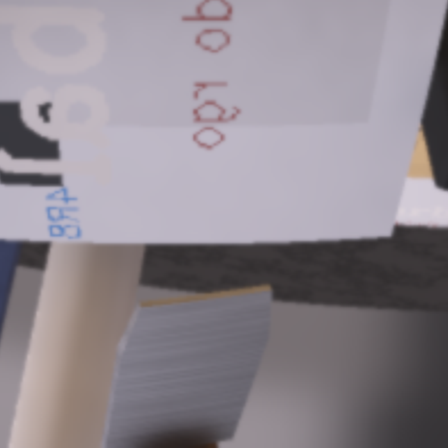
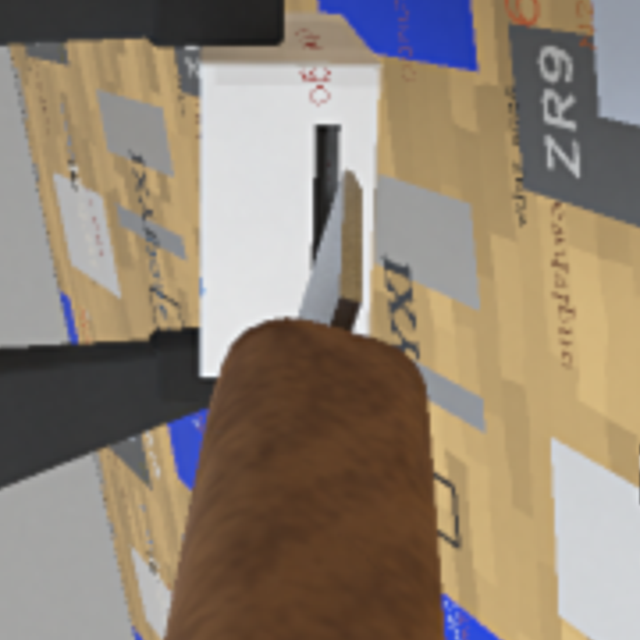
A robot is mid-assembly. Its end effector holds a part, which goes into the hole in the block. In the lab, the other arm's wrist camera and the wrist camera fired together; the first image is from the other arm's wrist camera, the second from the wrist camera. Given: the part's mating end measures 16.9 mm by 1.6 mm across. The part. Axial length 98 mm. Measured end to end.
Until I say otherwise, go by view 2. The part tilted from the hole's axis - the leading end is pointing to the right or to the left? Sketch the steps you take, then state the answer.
Leading end at [326, 239]
50 mm back along its center line: [307, 548]
If it were straight, that would be at [388, 461]
The difference has a component of 77.2 px to the left
At about 16.65 px/mm, that's 77.2 / 16.65 = 4.6 mm
Its tail end leans asin(4.6 / 50) = 5° that way, so its leading end points to the right
Answer: right

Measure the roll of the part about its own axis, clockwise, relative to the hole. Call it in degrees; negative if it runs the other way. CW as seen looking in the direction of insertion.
14

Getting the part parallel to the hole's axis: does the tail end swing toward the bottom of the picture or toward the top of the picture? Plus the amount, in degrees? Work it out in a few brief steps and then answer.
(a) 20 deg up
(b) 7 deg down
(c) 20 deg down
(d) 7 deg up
Leading end at [326, 239]
50 mm back along its center line: [307, 548]
If it were straight, that would be at [388, 461]
The difference has a component of 90.6 px toward the bottom of the picture
At about 15.04 px/mm, that's 90.6 / 15.04 = 6.0 mm
Its tail end leans asin(6.0 / 50) = 7° that way, so its leading end points toward the top of the picture
Answer: d

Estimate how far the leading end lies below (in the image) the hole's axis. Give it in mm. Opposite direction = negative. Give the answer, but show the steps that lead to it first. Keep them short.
Leading end at [326, 239], hole at [325, 206]
Gap along the axis ≈ 23.6 mm
Pushed straight in, it lands at [310, 182]
Its miss has a component of 23.1 px toward the top of the picture
Scale that way ≈ 8.97 px/mm
Offset = 23.1 / 8.97 = 2.6 mm
Answer: -2.6

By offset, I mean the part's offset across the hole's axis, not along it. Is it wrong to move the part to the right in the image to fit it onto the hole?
No

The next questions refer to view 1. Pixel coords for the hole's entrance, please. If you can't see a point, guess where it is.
[186, 127]

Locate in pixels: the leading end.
[206, 296]

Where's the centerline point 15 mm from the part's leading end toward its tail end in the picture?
[185, 376]

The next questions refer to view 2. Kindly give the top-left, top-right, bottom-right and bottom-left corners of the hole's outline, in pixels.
[315, 124], [340, 125], [335, 285], [310, 284]

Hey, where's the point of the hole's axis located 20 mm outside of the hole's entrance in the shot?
[341, 255]

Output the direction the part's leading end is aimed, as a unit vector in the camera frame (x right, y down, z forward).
[0.06, -0.62, 0.78]

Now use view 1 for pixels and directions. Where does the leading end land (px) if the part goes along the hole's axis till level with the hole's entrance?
[216, 141]

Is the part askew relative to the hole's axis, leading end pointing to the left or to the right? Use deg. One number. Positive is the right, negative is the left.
7

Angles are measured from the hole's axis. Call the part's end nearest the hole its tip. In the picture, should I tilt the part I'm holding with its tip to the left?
Yes
